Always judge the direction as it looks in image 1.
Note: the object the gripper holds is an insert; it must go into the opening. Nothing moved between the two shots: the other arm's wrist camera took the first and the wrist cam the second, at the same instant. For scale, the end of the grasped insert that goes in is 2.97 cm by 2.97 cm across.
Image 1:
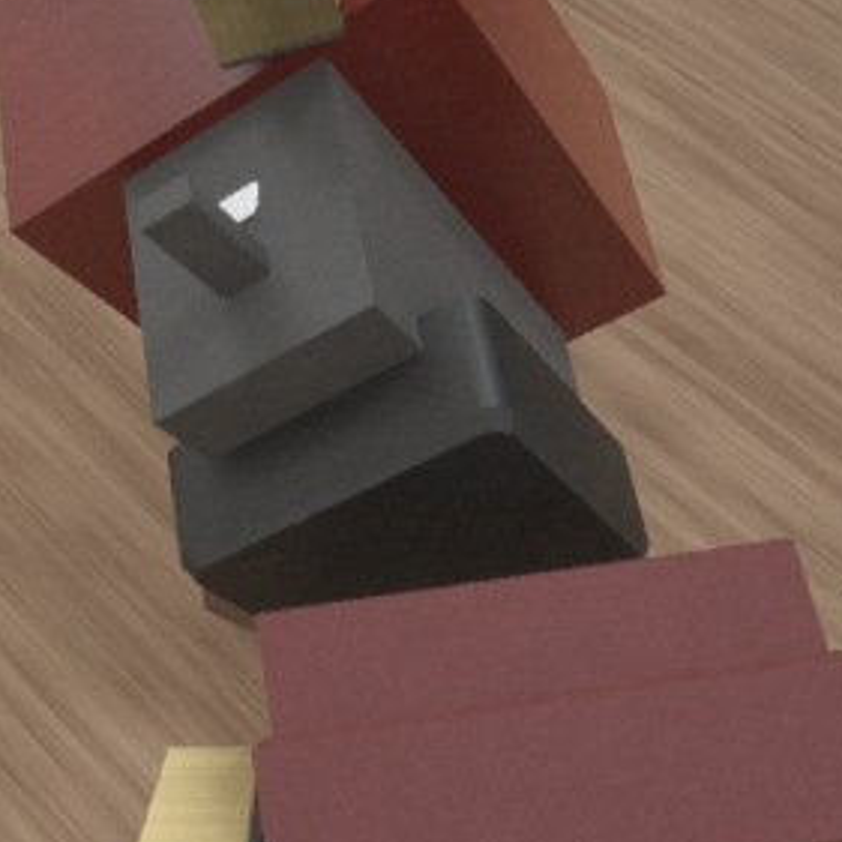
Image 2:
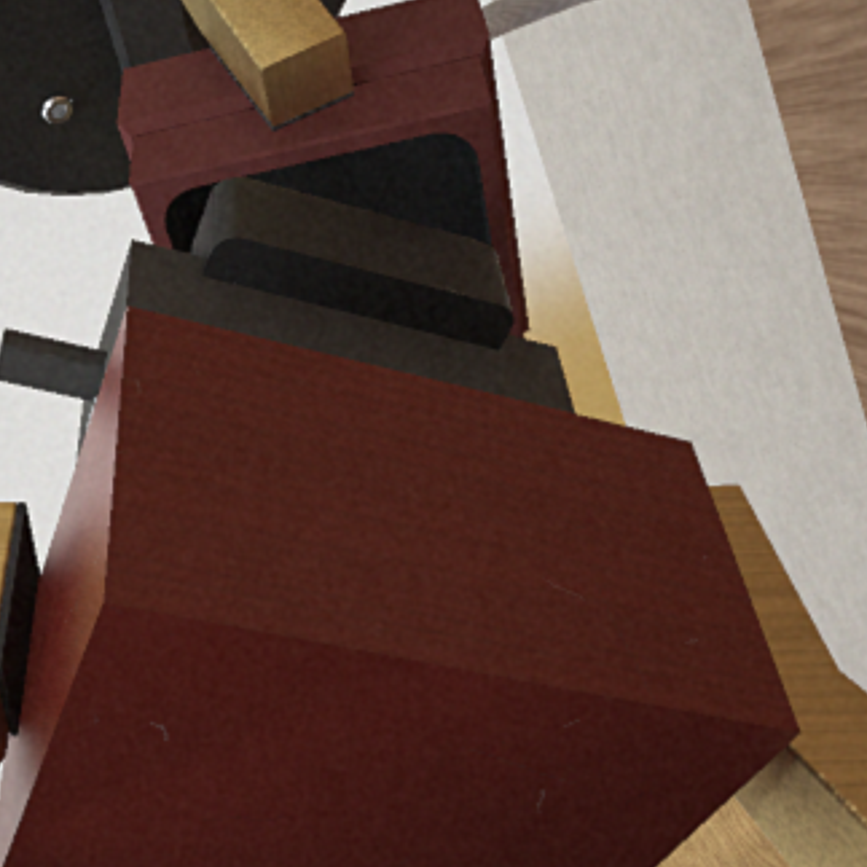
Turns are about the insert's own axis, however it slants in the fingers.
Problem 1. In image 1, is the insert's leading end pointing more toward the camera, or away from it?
toward
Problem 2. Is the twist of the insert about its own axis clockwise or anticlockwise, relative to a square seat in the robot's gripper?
anticlockwise
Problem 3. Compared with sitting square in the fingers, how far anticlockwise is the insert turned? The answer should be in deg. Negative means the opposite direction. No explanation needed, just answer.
19.2
